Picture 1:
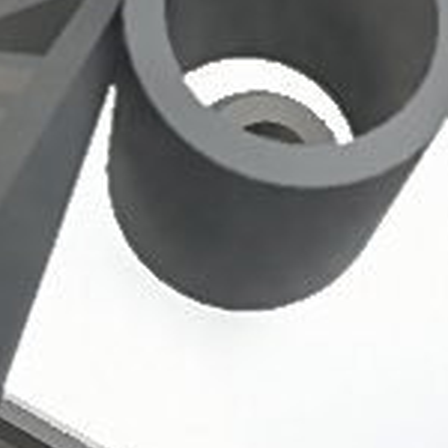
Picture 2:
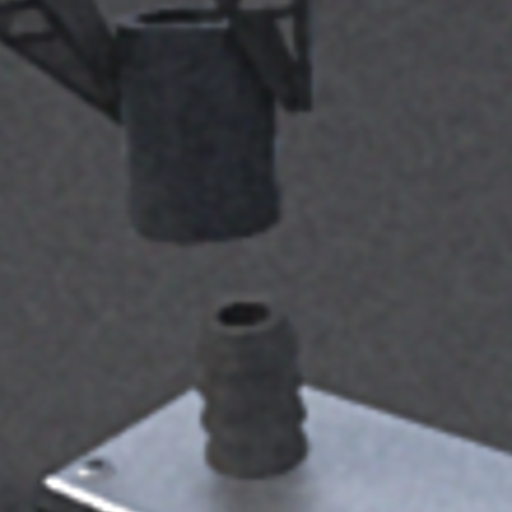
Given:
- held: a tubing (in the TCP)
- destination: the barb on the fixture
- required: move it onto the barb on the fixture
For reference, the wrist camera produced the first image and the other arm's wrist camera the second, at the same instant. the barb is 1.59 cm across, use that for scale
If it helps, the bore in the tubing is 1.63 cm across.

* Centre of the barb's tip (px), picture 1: (266, 169)
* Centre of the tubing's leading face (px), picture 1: (247, 165)
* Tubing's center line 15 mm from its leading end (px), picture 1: (273, 92)
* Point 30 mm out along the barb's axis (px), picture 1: (323, 82)
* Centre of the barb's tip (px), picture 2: (243, 314)
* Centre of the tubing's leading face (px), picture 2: (205, 221)
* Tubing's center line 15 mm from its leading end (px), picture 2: (199, 114)
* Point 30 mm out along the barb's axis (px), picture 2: (224, 115)
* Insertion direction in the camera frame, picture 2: [0.06, 0.90, 0.44]
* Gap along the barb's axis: 15.4 mm
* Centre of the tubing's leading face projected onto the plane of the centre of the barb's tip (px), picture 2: (216, 321)
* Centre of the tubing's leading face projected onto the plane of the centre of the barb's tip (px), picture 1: (226, 201)
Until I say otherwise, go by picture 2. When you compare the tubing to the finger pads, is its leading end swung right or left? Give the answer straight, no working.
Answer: Left
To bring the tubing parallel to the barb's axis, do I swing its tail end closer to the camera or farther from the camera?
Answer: Closer
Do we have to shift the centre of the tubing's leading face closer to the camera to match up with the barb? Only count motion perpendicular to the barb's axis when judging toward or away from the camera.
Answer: No
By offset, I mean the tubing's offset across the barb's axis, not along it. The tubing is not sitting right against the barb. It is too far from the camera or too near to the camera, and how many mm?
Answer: Too near to the camera, by 1.6 mm.
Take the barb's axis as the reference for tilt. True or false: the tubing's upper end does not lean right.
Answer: false
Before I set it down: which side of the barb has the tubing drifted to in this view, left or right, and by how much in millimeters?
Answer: Left, 4.0 millimeters
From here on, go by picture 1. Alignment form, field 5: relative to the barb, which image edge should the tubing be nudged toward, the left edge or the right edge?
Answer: Right edge
